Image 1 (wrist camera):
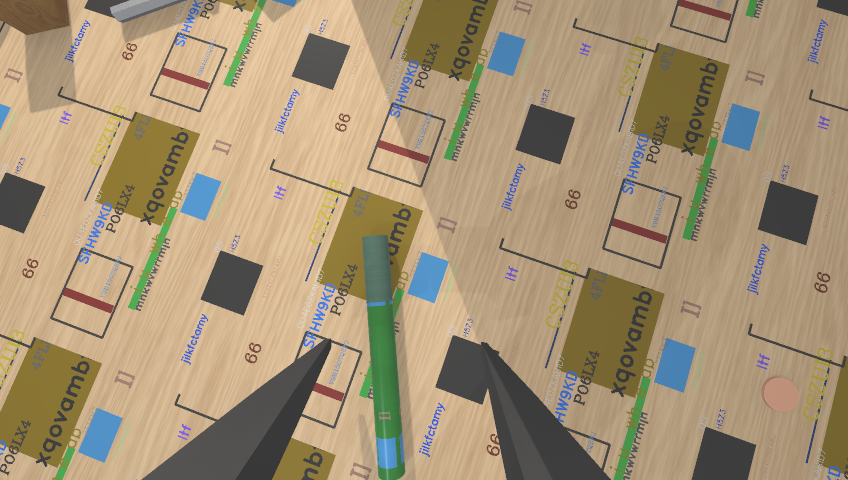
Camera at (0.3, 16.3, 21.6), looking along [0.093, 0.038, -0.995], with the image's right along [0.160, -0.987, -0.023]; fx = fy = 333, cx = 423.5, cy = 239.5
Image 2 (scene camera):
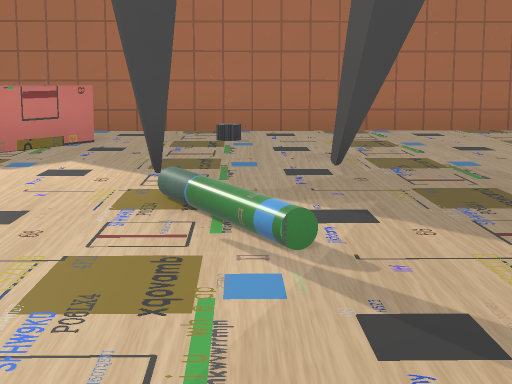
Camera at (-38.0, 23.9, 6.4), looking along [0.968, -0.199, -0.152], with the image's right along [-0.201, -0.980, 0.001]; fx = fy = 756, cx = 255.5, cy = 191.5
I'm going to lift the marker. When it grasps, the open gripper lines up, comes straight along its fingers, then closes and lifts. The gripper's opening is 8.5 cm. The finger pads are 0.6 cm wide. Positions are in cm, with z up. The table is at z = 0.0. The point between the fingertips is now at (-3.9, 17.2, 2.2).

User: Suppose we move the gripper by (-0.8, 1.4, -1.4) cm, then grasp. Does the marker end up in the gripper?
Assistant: Yes

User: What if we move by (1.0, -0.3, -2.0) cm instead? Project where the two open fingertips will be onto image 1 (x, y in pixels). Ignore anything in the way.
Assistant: (348, 320) and (483, 323)

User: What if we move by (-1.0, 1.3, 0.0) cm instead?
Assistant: (305, 356) and (454, 359)
